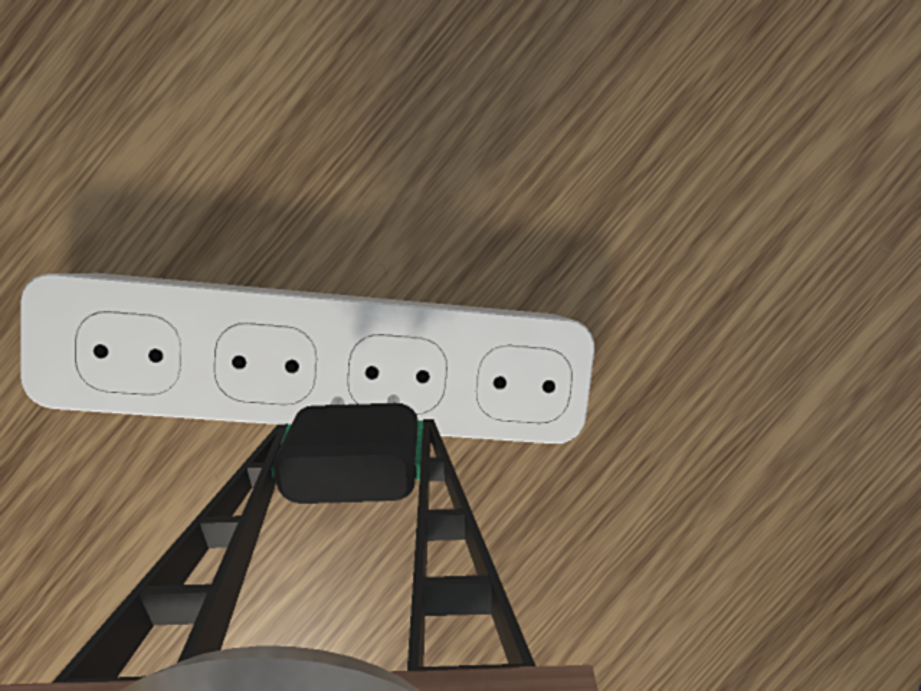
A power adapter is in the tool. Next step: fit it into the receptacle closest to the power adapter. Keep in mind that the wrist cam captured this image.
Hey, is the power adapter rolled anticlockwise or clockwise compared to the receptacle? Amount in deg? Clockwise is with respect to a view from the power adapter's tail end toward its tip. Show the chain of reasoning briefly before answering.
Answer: Across its tip, its midline runs from [332, 401] to [399, 399]
Matched to the receptacle, that would run from [332, 397] to [399, 403]
So it's rolled about 8° anticlockwise
So: Anticlockwise, 8°
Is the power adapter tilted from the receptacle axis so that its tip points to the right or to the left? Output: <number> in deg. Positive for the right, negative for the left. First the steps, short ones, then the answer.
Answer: Tip at [366, 400]
30 mm back along its center line: [352, 448]
If it were straight, that would be at [357, 423]
The difference has a component of 5.7 px to the left
At about 3.45 px/mm, that's 5.7 / 3.45 = 1.7 mm
Its tail end leans asin(1.7 / 30) = 3° that way, so its tip points to the right
So: 3
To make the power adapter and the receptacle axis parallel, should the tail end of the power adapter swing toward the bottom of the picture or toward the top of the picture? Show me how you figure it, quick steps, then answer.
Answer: Tip at [366, 400]
30 mm back along its center line: [352, 448]
If it were straight, that would be at [357, 423]
The difference has a component of 25.8 px toward the bottom of the picture
At about 3.32 px/mm, that's 25.8 / 3.32 = 7.8 mm
Its tail end leans asin(7.8 / 30) = 15° that way, so its tip points toward the top of the picture
So: Up
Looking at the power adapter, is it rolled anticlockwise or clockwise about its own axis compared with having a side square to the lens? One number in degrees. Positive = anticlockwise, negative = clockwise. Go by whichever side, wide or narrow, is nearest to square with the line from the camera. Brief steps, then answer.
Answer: Across its tip, its midline runs from [332, 401] to [399, 399]
Square to the camera, that would run from [333, 391] to [398, 409]
So it's rolled about 19° anticlockwise
So: 19
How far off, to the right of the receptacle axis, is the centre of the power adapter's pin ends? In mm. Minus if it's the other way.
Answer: -10.2
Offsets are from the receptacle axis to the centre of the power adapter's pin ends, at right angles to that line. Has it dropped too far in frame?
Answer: Yes
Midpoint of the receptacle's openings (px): [397, 374]
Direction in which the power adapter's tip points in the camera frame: [-0.02, -0.38, 0.92]
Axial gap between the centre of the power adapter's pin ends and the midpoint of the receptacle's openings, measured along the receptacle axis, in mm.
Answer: Hard to tell from nearly end-on: roughly 0 to 22 mm. A side view would settle it.
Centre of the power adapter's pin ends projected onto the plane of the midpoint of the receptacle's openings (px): [370, 389]
